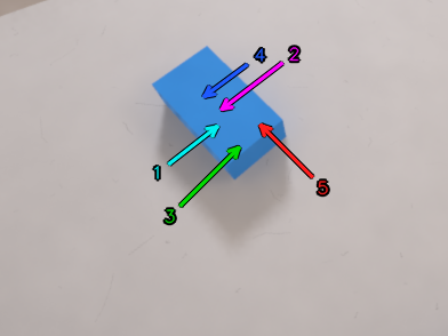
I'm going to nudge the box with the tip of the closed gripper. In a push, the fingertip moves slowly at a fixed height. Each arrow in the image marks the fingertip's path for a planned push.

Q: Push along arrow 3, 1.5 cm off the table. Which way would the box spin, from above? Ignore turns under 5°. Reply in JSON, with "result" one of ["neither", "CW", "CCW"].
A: {"result": "CCW"}
